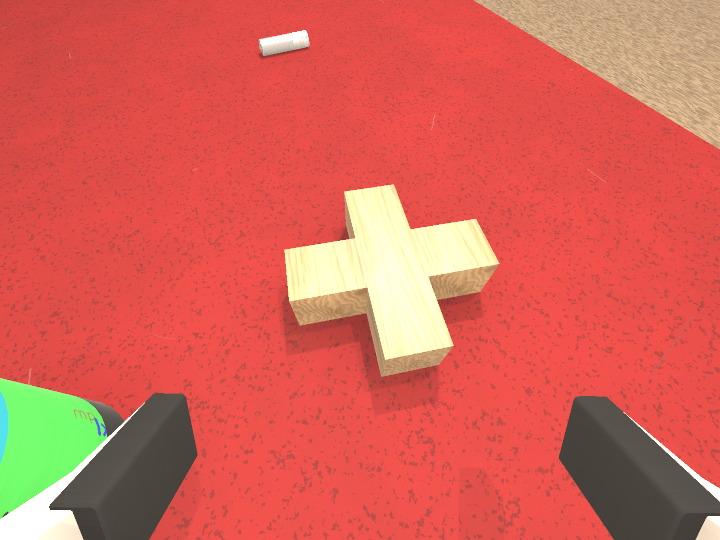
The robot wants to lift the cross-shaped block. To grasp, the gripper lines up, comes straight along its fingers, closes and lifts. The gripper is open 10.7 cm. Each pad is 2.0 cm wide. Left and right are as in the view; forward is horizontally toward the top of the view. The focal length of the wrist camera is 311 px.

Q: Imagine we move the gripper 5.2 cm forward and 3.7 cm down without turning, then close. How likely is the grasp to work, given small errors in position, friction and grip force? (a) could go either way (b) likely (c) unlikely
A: a
